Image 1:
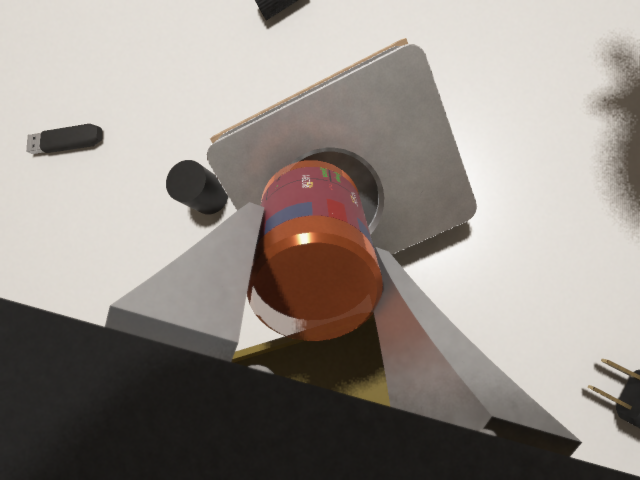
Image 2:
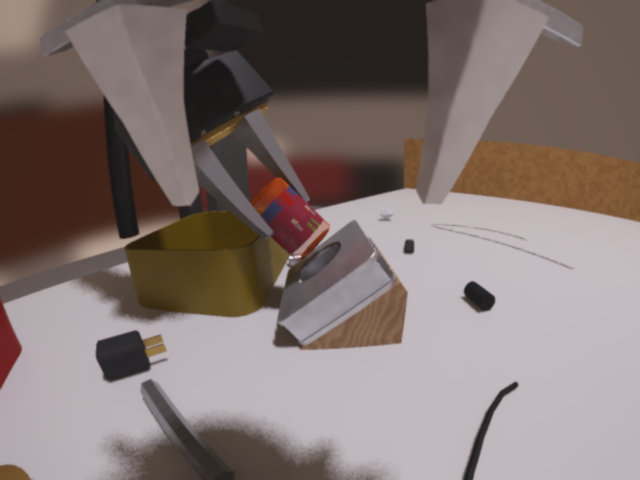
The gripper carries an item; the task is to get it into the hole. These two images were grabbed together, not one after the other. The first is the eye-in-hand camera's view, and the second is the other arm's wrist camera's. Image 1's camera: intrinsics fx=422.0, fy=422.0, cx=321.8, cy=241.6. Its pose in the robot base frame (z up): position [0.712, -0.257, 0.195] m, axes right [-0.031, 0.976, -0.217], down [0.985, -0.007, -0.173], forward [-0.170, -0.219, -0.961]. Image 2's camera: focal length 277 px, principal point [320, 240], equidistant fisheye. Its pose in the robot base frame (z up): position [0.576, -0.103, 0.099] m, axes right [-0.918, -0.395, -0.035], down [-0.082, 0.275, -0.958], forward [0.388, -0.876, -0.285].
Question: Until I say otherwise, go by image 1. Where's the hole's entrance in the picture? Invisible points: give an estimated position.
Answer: [329, 203]
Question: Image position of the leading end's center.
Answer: [310, 205]
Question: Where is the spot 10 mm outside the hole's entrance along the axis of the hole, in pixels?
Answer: [330, 210]
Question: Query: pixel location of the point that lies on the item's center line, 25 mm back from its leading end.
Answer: [312, 236]
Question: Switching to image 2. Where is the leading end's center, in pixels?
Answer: [314, 243]
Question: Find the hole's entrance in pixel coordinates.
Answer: [317, 261]
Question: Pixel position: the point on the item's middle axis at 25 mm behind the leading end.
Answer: [292, 223]
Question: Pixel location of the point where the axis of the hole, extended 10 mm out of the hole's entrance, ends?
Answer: [309, 252]
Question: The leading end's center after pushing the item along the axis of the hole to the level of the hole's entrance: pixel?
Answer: [323, 254]
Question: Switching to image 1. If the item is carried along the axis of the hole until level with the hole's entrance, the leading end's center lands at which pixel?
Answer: [310, 196]
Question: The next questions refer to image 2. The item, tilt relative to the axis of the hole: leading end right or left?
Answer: right
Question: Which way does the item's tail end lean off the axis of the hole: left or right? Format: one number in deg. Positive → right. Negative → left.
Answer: -7
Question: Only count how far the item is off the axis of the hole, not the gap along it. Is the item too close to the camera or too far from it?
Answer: Too far
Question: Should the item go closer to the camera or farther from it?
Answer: Closer
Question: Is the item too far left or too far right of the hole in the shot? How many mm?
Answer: Right, 7 mm
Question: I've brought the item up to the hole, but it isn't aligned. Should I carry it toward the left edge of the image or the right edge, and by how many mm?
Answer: The left edge, 7 mm
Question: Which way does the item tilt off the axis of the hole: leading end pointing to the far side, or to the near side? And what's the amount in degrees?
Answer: 5 deg to the near side
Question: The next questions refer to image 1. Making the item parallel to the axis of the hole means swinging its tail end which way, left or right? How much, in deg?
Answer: 1 deg right
